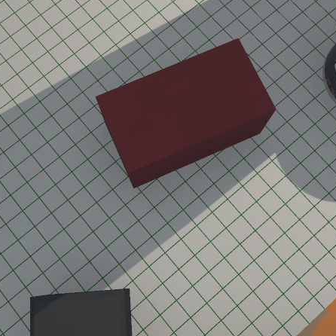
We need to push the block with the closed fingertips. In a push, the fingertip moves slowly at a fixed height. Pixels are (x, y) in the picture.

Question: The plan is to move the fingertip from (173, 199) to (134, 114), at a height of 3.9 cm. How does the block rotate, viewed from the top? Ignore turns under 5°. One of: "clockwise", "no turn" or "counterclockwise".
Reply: clockwise
